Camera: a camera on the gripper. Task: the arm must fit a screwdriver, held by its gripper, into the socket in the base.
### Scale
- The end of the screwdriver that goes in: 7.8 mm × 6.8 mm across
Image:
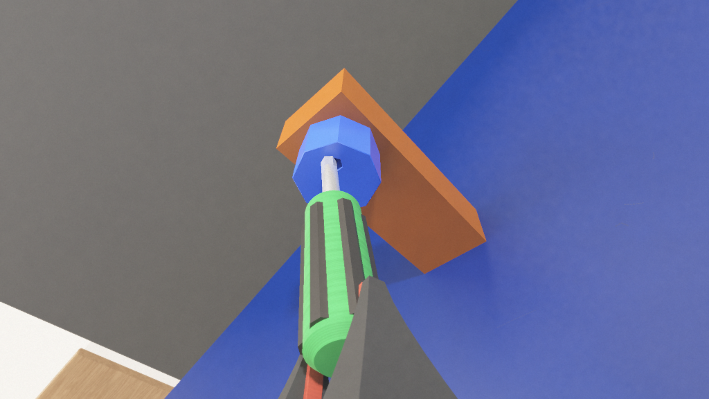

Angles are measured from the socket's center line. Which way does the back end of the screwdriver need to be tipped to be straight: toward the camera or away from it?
The back end needs to be tipped away from the camera.
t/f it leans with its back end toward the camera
true
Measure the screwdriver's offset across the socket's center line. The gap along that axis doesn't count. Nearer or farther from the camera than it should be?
nearer
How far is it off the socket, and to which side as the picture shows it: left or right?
3.0 mm to the left
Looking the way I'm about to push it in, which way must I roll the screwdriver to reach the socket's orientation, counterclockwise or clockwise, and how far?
Clockwise, 16°.
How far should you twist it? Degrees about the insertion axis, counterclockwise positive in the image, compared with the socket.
-16
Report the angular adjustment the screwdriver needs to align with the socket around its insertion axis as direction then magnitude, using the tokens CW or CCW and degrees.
CW 16
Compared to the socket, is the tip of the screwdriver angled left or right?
Left.
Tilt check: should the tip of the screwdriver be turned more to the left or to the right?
right
